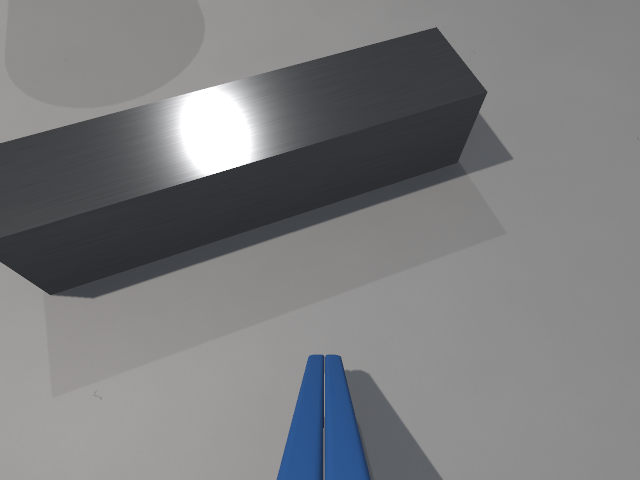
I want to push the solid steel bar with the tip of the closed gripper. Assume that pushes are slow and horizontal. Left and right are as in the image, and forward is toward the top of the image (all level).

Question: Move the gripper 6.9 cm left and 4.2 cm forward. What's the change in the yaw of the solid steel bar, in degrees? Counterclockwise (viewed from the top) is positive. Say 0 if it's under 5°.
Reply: -11
